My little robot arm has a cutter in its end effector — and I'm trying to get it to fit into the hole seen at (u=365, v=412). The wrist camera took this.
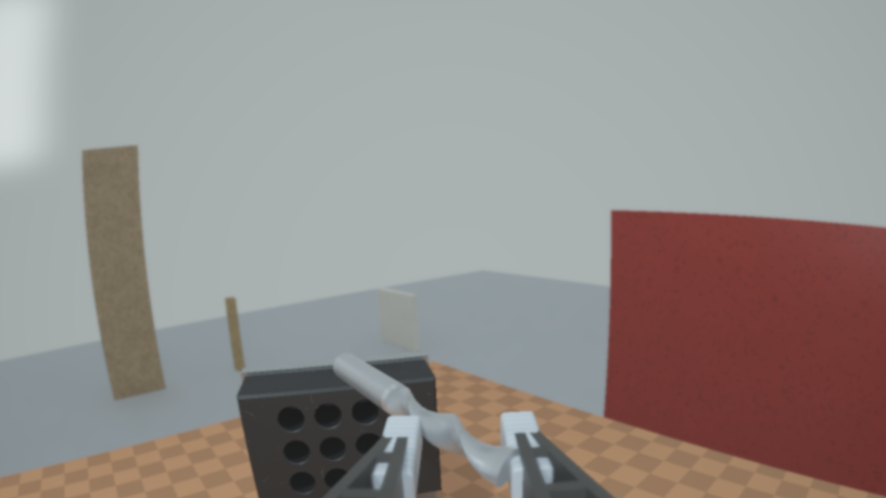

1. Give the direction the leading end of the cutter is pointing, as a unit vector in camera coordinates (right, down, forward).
[-0.57, -0.14, 0.81]
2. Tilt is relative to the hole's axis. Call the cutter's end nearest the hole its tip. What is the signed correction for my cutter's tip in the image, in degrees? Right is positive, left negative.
20°
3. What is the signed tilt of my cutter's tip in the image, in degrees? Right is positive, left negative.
-20°
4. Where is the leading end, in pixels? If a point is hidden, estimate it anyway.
x=344, y=365
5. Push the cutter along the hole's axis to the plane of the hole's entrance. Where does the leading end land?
x=343, y=358
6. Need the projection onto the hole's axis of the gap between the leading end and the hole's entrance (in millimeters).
8.0 mm
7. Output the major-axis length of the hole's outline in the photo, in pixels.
27 px
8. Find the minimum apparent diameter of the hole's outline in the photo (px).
24 px
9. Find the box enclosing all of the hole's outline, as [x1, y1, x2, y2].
[352, 400, 378, 424]
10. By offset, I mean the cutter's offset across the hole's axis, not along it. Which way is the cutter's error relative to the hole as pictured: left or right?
Left
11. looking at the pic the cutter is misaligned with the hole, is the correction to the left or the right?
to the right
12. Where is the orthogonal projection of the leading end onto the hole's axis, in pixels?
x=367, y=420
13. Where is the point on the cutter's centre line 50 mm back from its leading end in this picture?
x=412, y=409
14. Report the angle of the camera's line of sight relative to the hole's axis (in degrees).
24°
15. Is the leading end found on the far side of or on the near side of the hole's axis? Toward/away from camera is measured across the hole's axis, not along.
near side
